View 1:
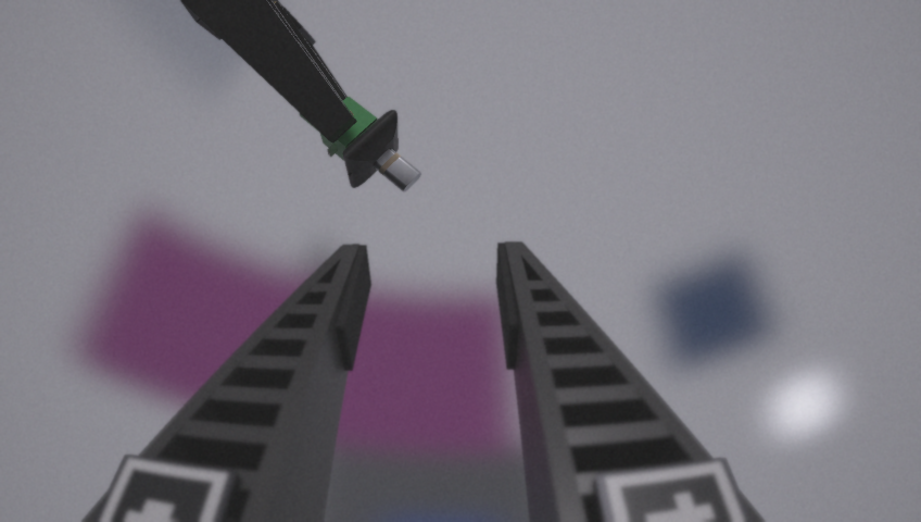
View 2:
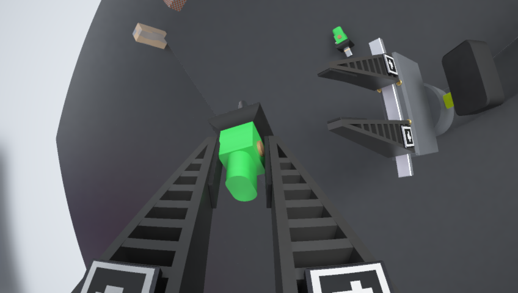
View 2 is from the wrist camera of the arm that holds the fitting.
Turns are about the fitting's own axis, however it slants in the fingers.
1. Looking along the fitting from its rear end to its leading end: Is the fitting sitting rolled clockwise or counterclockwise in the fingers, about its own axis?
counterclockwise
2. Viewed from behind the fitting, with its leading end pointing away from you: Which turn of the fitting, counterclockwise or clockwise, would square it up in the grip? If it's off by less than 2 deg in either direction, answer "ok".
clockwise
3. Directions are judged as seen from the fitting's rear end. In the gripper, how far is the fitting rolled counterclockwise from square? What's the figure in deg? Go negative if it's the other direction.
20
